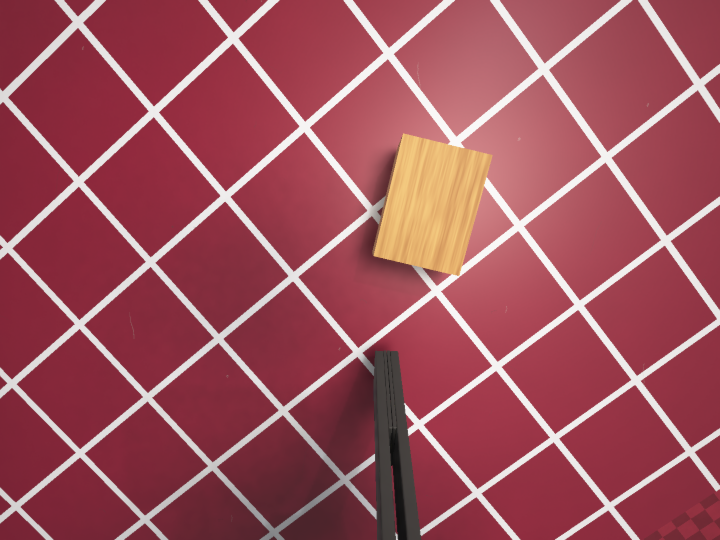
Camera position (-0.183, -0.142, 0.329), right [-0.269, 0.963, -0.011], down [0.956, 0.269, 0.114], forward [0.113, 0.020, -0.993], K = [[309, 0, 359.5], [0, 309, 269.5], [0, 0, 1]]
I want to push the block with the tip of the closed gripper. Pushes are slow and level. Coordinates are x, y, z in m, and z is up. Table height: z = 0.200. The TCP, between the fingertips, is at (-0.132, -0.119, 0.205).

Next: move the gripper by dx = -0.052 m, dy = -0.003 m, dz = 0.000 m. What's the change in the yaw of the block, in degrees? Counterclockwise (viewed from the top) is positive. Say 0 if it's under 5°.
0
